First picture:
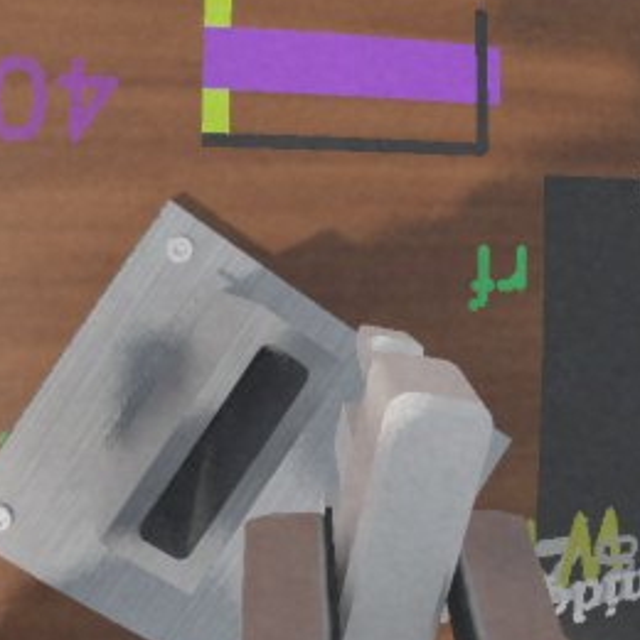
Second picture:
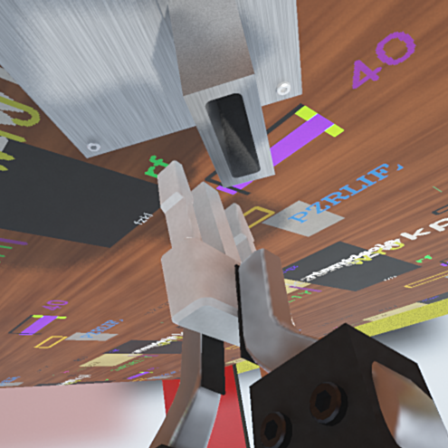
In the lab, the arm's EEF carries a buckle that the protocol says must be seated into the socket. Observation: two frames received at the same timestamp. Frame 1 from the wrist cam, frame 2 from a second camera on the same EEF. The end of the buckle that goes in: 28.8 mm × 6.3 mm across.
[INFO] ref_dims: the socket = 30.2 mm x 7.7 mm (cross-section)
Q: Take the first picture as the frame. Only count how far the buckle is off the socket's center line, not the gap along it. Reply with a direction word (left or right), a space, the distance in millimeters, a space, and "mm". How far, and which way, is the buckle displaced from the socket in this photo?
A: right 17 mm
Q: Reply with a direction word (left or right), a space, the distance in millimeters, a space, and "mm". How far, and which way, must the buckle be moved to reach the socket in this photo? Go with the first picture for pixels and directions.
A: left 17 mm
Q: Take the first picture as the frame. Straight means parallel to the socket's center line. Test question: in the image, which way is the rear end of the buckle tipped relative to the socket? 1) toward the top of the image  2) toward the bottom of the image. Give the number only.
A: 2
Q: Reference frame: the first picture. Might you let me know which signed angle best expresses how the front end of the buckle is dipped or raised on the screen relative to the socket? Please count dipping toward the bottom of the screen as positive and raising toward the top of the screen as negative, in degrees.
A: -7°
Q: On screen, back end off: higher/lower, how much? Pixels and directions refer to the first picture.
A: Lower, 7°
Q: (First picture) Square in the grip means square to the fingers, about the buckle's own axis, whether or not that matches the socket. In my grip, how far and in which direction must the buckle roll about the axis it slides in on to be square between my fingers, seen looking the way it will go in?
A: 11° counterclockwise
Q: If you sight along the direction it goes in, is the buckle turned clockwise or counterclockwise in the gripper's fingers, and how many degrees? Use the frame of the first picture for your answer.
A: Clockwise, 11 degrees
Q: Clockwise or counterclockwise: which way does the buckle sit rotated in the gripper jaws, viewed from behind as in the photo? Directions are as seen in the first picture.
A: Clockwise
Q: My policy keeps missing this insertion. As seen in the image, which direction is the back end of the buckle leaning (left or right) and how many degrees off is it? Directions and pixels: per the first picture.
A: Left, 14 degrees
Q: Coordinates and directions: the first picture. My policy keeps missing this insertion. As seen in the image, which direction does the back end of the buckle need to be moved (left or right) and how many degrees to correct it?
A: Right, 14 degrees
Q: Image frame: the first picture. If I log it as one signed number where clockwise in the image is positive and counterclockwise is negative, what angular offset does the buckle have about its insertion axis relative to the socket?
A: -25°
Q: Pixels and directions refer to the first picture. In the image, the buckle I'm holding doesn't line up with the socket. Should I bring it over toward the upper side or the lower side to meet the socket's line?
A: lower
